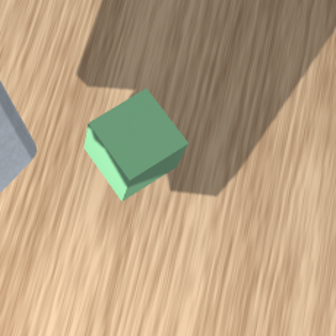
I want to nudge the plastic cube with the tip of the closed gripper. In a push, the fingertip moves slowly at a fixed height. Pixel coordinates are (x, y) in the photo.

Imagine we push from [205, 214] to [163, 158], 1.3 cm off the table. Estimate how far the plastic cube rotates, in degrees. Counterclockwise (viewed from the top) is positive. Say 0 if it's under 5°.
15

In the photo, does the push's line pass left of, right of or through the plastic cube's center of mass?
Right of it

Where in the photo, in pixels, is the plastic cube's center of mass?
[134, 145]

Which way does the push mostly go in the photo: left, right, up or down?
up
